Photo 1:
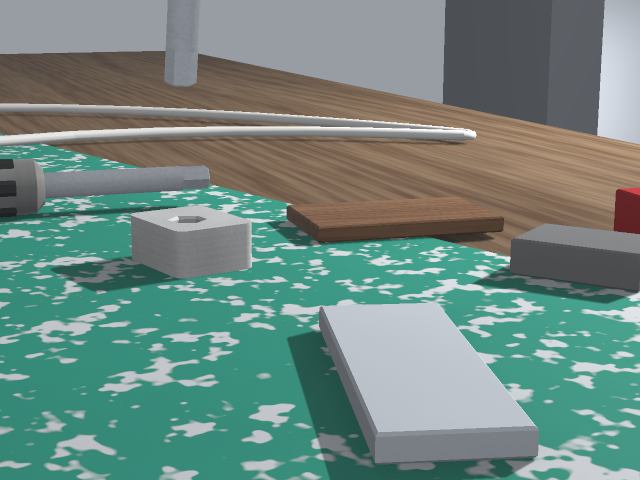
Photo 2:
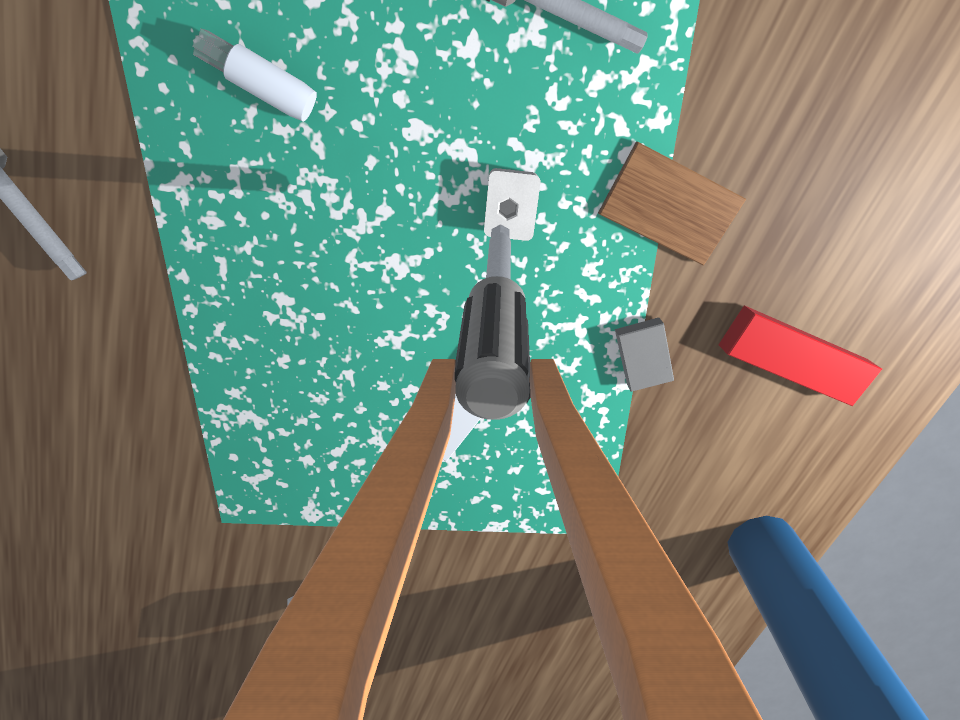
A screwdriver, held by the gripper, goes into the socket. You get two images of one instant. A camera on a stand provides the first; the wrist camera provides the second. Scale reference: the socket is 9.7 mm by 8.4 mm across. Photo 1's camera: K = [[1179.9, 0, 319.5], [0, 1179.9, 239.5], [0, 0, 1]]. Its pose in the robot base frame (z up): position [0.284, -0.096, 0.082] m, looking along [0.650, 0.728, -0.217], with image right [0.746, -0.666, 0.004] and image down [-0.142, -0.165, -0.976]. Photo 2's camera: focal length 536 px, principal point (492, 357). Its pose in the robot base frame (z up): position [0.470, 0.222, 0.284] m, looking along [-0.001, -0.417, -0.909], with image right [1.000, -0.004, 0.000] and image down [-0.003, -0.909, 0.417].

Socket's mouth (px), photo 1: (187, 219)
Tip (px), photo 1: (180, 83)
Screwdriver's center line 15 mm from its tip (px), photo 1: (182, 29)
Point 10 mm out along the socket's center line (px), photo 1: (186, 185)
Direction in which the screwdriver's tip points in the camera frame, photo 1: [-0.09, 0.93, 0.35]
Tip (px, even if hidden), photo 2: (500, 233)
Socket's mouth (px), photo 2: (507, 209)
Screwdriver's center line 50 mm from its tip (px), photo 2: (497, 286)
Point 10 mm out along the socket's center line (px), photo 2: (508, 212)
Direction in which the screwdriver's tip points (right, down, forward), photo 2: [0.03, -0.56, 0.83]
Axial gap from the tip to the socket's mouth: 3.94 cm
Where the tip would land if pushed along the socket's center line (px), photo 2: (499, 217)
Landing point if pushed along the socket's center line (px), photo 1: (183, 223)
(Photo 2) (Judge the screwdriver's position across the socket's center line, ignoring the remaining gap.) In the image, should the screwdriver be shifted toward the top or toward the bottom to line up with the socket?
Toward the top
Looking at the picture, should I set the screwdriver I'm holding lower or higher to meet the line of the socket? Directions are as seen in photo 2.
higher
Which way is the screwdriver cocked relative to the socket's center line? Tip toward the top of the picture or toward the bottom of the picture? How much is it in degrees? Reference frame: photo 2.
Up, 9°
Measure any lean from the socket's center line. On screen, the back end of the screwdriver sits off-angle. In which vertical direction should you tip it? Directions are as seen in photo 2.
Up
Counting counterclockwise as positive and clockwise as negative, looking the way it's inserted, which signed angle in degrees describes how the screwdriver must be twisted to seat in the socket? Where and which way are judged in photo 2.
-6°
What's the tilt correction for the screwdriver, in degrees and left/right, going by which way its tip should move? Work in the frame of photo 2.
2° left
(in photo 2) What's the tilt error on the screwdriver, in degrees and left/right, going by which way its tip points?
2° right
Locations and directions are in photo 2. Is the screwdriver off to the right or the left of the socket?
It's off to the left.
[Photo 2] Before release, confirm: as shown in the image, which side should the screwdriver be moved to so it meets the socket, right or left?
Right
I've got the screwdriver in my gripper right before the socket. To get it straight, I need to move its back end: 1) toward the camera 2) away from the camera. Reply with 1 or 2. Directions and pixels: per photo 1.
2
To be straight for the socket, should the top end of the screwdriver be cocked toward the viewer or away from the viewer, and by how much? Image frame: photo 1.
Away from the viewer, 9°
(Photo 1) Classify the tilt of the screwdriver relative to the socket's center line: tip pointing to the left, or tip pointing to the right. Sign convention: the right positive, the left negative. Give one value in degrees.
-4
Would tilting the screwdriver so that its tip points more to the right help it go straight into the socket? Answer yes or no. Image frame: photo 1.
yes
